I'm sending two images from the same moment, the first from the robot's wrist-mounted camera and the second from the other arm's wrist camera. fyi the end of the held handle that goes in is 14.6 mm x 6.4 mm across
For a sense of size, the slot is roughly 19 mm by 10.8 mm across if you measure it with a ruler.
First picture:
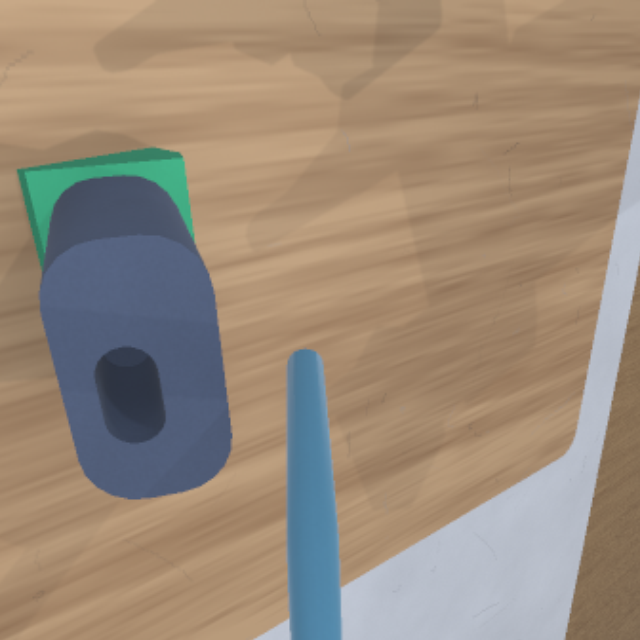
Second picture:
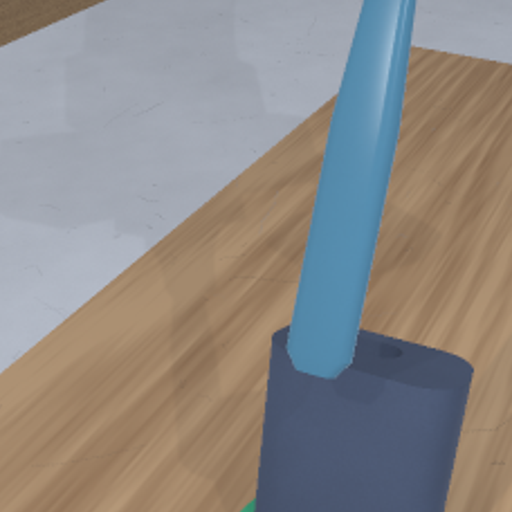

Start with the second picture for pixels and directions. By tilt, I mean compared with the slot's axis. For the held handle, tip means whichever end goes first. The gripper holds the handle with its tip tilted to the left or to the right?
The tip is tilted to the left.

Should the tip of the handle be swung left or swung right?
It should be swung right.

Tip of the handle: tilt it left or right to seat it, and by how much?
Right by 4°

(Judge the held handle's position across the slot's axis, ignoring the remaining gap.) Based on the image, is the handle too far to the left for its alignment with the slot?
Yes

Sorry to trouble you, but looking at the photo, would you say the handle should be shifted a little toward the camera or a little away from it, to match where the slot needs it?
away

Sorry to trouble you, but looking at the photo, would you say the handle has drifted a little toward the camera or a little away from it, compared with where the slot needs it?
toward

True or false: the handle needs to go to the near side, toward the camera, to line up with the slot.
False

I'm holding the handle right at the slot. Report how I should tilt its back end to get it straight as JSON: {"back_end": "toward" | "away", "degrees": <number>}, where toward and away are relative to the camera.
{"back_end": "toward", "degrees": 13}

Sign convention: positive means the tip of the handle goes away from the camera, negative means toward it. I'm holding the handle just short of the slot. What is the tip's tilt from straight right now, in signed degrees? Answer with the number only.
-13

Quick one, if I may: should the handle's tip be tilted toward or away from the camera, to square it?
Away
